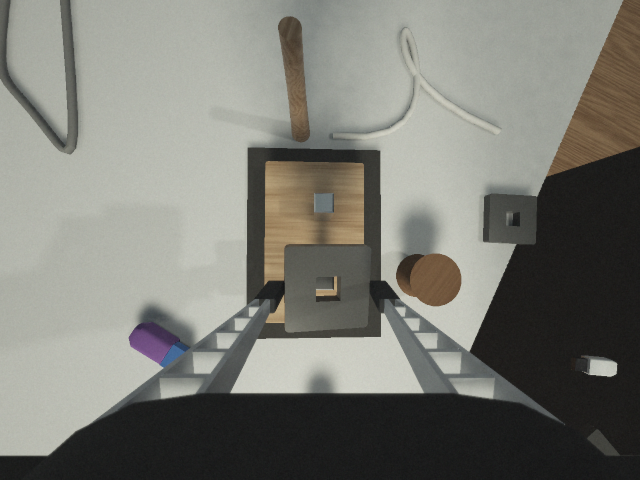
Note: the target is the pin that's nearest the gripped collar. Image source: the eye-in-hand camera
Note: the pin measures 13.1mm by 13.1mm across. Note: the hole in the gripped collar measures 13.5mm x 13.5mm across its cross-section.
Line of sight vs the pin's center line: 6 degrees

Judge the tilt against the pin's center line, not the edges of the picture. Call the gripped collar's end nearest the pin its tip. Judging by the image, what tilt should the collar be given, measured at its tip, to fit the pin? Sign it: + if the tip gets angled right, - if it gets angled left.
8°

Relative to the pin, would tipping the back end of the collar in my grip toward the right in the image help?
No
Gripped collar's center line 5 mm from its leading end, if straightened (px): (325, 285)
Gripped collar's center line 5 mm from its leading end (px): (327, 286)

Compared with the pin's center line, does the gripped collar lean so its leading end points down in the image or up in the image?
Up
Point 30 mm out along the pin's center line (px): (326, 286)
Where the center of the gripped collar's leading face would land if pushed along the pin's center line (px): (323, 279)
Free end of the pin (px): (323, 280)

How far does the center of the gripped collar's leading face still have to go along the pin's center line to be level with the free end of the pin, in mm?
Unclear when looking along the axis: roughly 9 to 27 mm. A look from the side would help.
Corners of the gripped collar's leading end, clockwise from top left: (284, 244), (365, 243), (362, 320), (284, 325)
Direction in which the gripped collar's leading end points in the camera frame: [-0.19, -0.15, 0.97]
